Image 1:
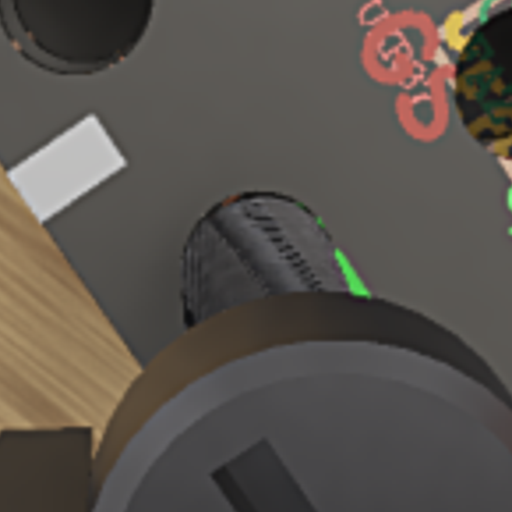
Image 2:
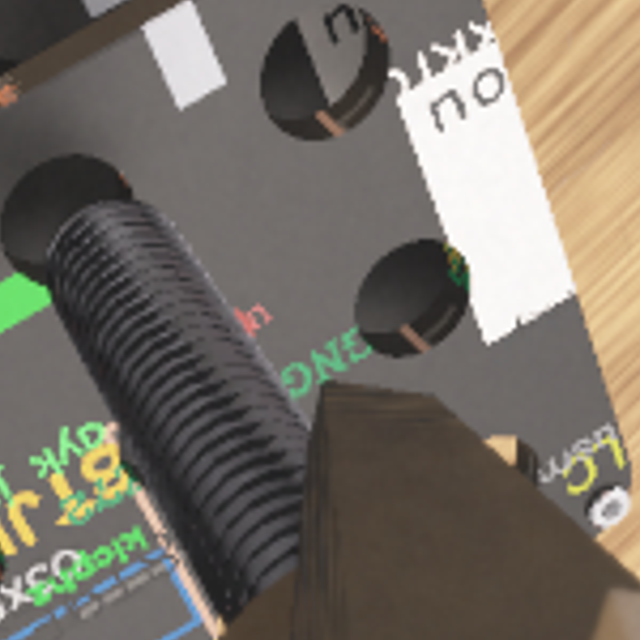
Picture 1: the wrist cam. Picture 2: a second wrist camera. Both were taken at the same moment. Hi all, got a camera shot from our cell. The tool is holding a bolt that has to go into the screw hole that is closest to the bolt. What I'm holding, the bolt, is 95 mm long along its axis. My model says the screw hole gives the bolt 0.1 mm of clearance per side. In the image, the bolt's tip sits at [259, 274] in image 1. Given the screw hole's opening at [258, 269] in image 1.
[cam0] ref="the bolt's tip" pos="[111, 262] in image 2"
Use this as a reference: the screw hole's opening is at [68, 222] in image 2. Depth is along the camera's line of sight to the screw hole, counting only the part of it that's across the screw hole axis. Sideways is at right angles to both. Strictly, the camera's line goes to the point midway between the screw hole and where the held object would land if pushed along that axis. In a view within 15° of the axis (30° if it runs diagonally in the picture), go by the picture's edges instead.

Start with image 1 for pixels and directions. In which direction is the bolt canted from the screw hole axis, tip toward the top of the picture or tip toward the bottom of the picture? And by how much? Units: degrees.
4° up

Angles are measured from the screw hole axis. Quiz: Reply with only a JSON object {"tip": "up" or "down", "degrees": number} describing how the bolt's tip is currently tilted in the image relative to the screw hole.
{"tip": "up", "degrees": 4}

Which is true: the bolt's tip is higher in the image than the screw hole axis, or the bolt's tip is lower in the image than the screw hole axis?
higher

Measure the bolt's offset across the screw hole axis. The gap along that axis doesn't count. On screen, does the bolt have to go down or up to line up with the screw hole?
Down

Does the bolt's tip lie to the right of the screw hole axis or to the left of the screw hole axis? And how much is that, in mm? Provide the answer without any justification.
1 mm left

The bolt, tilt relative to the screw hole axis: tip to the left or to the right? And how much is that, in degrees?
0°
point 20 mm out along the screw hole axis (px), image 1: [268, 295]
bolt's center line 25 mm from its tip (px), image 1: [272, 331]
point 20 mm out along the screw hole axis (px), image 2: [127, 299]
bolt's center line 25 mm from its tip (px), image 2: [177, 370]
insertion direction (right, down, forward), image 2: [-0.37, -0.54, 0.76]
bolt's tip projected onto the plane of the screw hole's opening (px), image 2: [77, 218]
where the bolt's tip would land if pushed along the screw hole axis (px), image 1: [253, 259]
